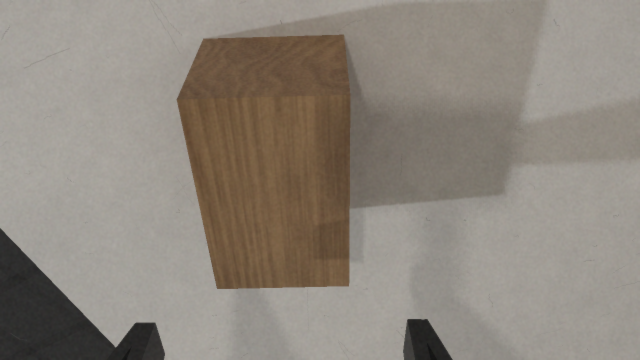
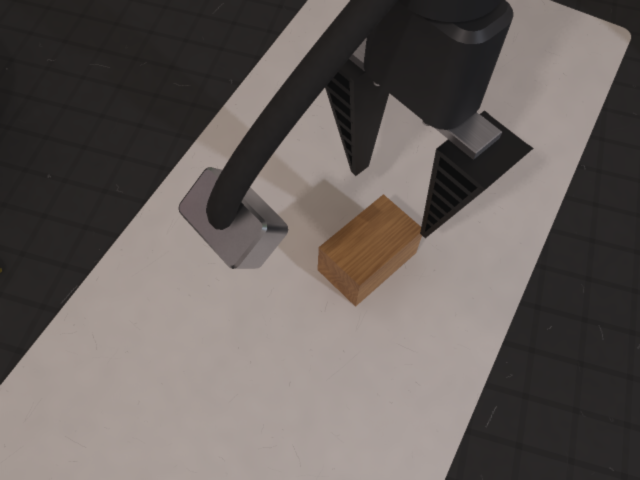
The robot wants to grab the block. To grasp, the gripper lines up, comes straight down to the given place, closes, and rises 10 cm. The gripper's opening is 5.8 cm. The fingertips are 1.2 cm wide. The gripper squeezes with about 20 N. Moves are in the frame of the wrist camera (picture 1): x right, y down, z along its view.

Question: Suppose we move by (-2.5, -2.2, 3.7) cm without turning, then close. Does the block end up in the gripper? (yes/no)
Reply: no

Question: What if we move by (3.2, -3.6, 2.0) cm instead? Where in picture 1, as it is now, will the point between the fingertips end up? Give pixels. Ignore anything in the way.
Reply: (405, 183)

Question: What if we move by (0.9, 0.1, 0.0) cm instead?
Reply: (322, 342)
